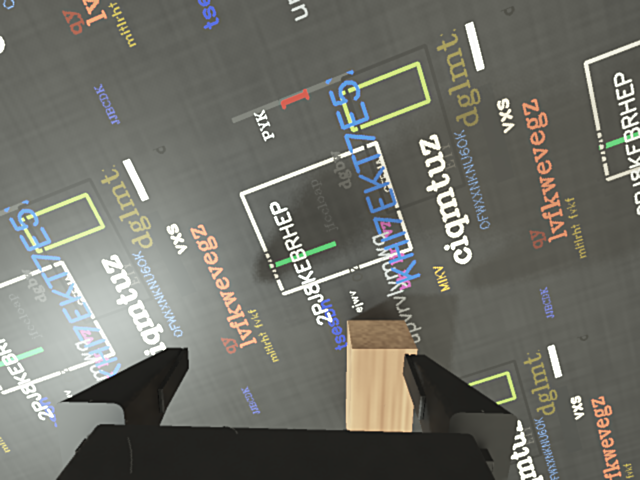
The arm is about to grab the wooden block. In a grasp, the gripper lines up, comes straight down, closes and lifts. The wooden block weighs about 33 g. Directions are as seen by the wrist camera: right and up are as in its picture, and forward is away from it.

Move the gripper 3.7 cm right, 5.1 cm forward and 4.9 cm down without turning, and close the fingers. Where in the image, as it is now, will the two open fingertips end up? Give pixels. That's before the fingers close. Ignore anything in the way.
(285, 419) and (451, 423)

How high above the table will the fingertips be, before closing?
0.7 cm

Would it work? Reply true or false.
true
